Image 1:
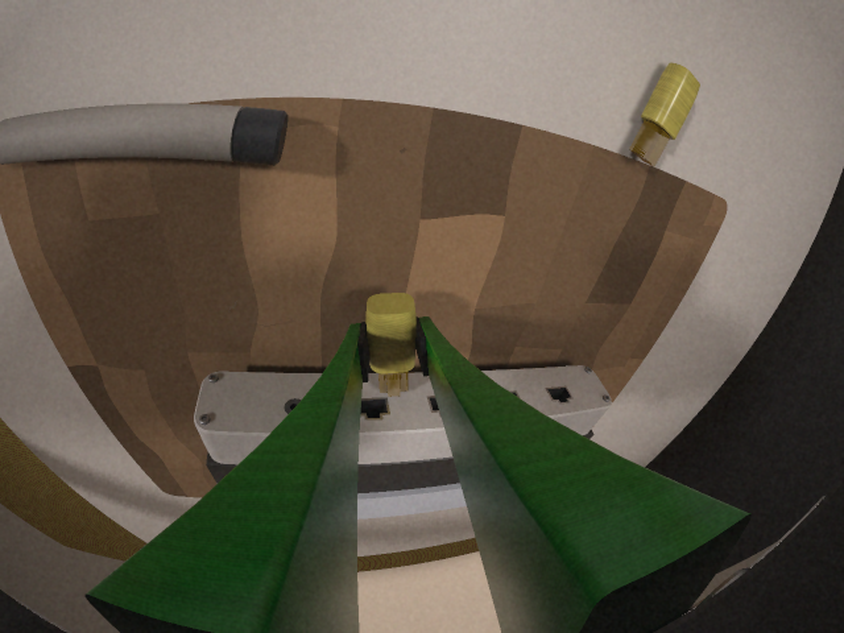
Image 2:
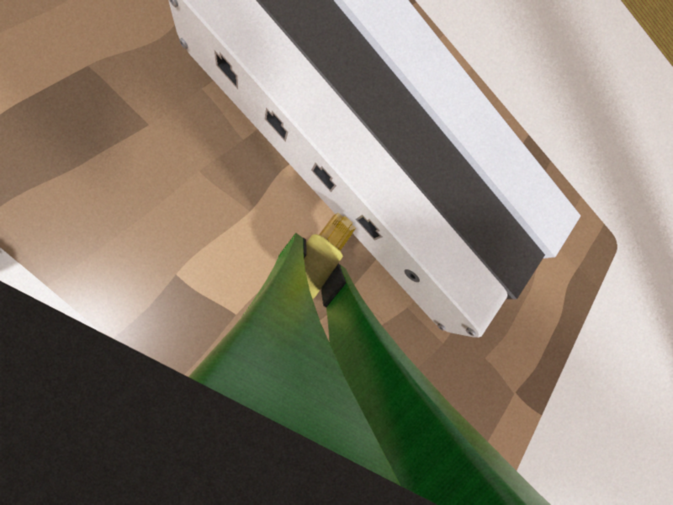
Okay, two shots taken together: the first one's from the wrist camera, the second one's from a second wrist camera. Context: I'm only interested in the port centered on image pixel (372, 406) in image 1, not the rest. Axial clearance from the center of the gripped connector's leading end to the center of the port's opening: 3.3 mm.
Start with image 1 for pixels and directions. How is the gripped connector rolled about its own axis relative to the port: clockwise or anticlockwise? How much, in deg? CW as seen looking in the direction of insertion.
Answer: clockwise, 5°

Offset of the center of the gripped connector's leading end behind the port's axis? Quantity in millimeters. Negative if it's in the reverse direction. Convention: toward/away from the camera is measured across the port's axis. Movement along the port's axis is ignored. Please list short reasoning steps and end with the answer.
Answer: Image 1: leading end at (393, 386), port at (372, 406)
Image 2: leading end at (344, 221), port at (368, 227)
Let g be the gap along the axis, d the offset away from image 1's camera, and s the offset to the right in image 1
s ≈ 6.9 mm
In image 1 it looks 9.9 mm out along the axis: 0.61 g + 0.8 d - 0.03 s = 9.9
In image 2 it looks 5.8 mm out along the axis: 0.9 g + 0.4 d - 0.19 s = 5.8
Solving: g = 3.5 mm, d = 10.0 mm
Final answer: 10.0

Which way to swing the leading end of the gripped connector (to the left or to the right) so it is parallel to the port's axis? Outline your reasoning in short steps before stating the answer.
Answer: Leading end at (393, 386)
30 mm back along its center line: (391, 333)
If it were straight, that would be at (405, 333)
The difference has a component of 13.8 px to the left
At about 2.78 px/mm, that's 13.8 / 2.78 = 5.0 mm
Its tail end leans asin(5.0 / 30) = 10° that way, so its leading end points to the right
Final answer: left

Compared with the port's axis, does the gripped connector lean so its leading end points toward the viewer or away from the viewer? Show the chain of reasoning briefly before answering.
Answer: If it were straight, the gripped connector would be seen about 41° from end-on
It's seen about 39° from end-on
Its tail end leans 41 - 39 = 2° toward the viewer, so its leading end points away from the viewer
Final answer: away
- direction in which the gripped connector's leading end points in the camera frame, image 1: [-0.03, 0.77, 0.64]
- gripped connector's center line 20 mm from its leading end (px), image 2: (321, 253)
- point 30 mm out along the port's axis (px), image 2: (324, 272)
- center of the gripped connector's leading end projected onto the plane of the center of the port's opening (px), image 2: (349, 217)
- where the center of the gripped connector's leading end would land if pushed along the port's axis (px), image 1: (392, 391)
